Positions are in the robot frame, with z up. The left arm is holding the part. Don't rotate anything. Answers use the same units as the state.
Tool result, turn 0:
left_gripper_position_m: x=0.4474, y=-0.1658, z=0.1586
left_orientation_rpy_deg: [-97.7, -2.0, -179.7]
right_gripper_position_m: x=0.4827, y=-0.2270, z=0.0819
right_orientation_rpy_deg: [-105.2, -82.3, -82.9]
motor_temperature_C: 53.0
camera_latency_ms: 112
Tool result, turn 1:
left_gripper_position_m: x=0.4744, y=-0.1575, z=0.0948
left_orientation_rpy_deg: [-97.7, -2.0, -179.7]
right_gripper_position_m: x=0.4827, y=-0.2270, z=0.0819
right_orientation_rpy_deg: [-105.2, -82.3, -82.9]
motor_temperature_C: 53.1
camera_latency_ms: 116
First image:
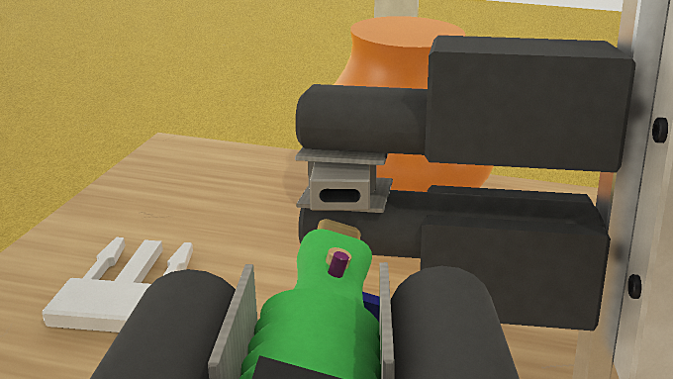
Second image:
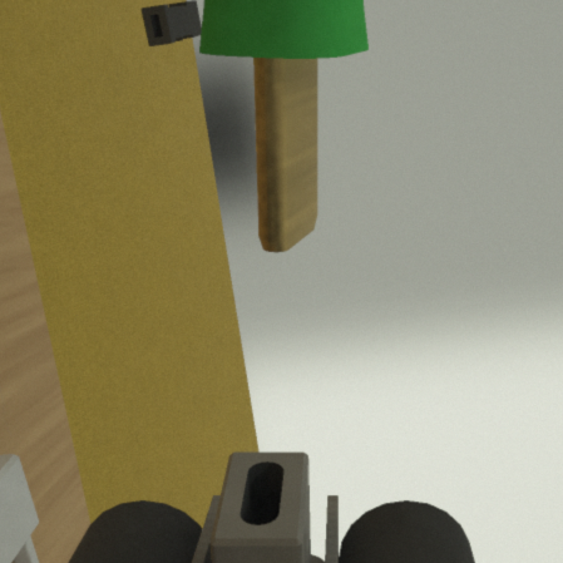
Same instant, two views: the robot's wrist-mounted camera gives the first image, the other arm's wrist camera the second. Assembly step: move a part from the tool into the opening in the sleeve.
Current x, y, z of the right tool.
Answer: x=0.4827, y=-0.2270, z=0.0819

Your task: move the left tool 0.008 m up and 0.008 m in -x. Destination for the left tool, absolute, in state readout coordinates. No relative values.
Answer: x=0.4664, y=-0.1575, z=0.1028
